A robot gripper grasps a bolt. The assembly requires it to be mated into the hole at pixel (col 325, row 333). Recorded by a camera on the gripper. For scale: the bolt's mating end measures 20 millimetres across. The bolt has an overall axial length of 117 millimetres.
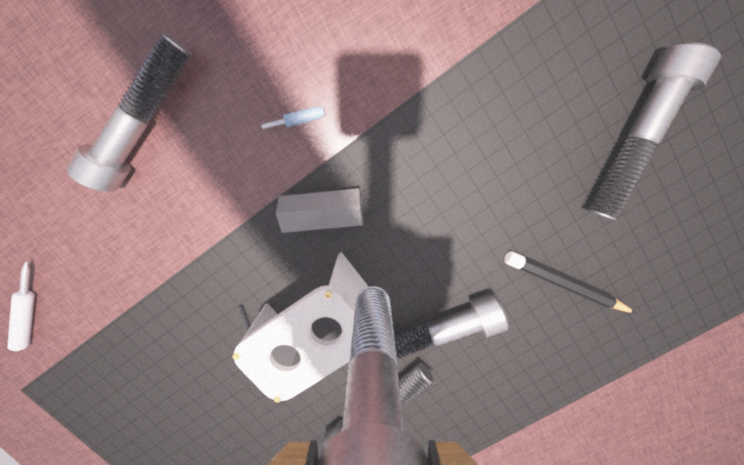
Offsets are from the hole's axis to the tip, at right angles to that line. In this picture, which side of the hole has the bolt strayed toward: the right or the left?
It has strayed toward the right.
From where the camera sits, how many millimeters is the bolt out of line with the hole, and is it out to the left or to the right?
26 mm, to the right
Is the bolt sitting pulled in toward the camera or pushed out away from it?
Pulled in toward the camera, 34 mm.
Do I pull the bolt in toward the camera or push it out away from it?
Push it out away from the camera, 34 mm.
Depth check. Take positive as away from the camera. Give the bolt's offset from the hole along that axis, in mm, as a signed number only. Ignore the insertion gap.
-34
